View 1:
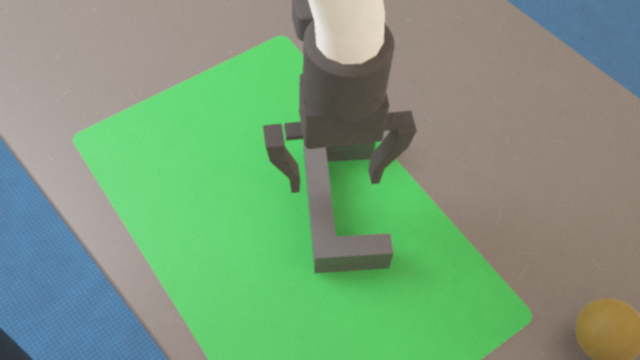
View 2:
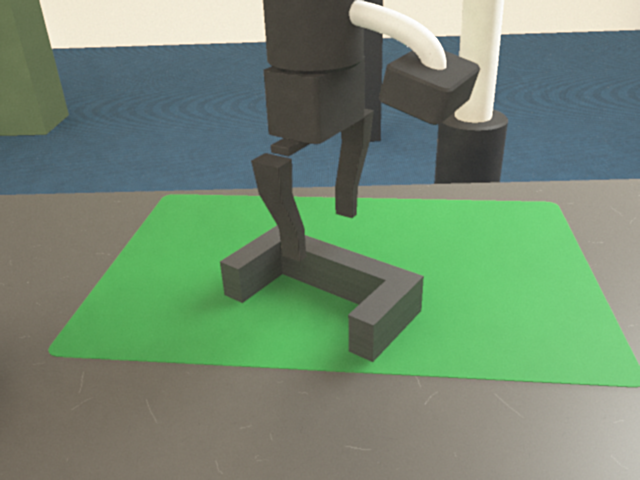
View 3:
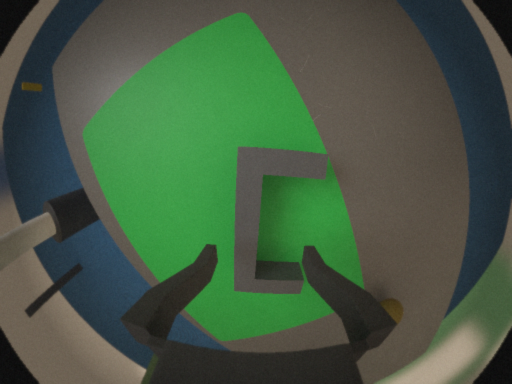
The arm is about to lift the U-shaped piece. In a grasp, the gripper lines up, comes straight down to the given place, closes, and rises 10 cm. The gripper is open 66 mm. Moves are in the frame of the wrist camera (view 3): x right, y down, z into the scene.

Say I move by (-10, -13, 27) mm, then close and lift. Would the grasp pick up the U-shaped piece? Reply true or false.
true
